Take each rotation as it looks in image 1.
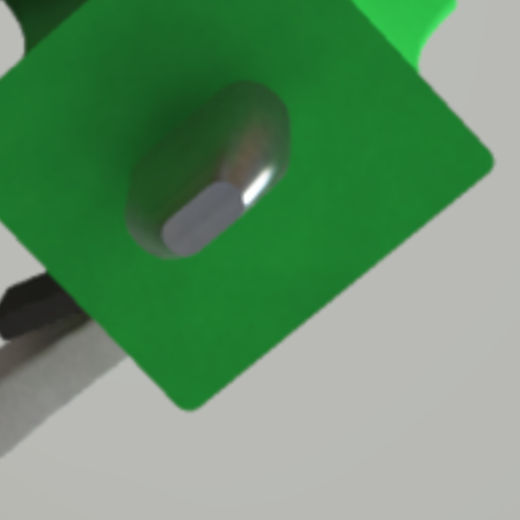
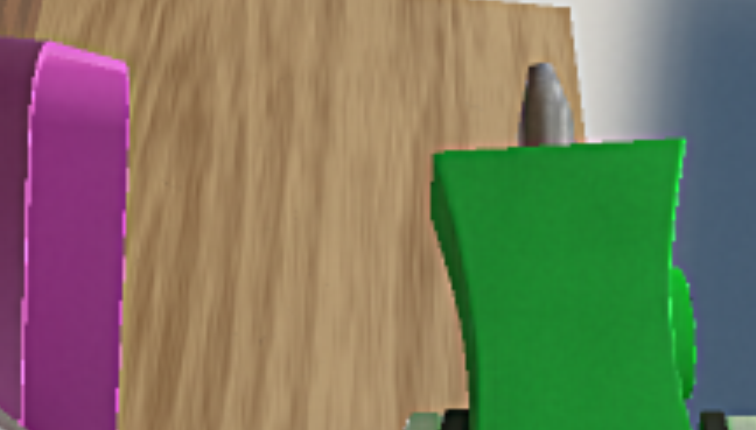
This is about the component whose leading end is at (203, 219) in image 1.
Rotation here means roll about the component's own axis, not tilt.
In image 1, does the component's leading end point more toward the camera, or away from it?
Toward
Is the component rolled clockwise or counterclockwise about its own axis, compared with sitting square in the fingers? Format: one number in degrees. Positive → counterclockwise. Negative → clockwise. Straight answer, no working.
6
